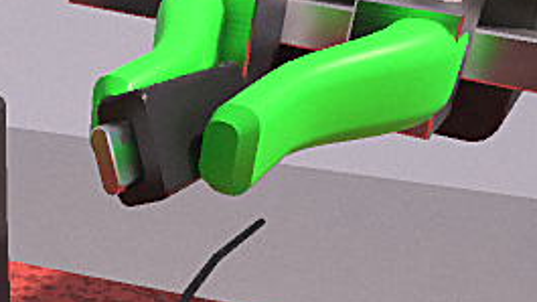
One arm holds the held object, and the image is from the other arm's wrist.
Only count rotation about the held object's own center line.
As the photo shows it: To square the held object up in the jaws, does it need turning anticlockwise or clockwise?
Clockwise
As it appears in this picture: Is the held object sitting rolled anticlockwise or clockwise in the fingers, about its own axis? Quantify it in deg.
Anticlockwise, 25°
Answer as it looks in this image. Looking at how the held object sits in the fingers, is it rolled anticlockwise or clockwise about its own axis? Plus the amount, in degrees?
Anticlockwise, 25°
